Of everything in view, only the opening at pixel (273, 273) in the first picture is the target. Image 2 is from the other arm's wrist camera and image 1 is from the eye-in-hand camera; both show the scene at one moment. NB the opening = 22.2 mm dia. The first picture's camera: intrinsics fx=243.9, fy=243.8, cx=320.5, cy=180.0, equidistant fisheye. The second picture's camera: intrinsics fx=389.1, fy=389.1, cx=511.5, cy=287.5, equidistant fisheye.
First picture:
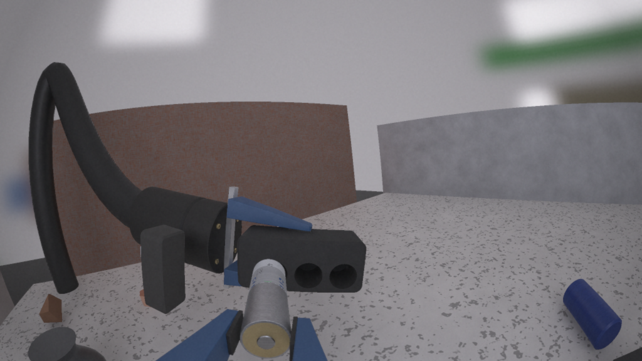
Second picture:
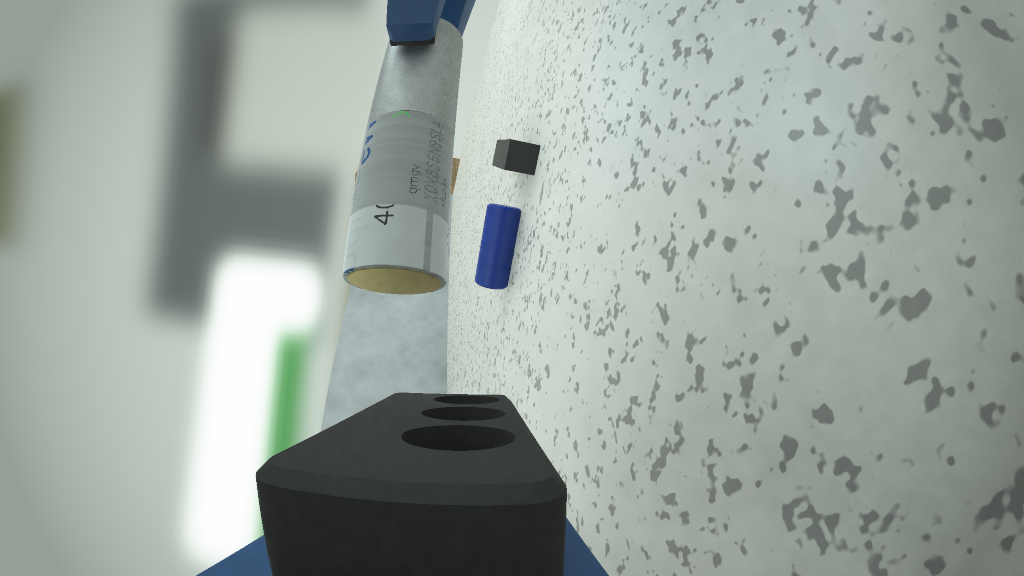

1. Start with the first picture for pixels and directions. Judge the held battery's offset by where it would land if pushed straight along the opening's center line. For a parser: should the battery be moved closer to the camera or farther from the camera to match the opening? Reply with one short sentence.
It should be moved farther from the camera.
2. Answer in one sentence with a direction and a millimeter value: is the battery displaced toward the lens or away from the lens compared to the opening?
It is displaced 12.8 mm toward the lens.
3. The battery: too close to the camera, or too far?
Too close
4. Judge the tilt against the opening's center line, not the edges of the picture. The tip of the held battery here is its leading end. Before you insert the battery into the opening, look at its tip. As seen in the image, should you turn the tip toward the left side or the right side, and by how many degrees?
The right side, 5.7 degrees
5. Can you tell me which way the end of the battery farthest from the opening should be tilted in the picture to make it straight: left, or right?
Left
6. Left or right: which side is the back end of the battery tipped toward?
Right
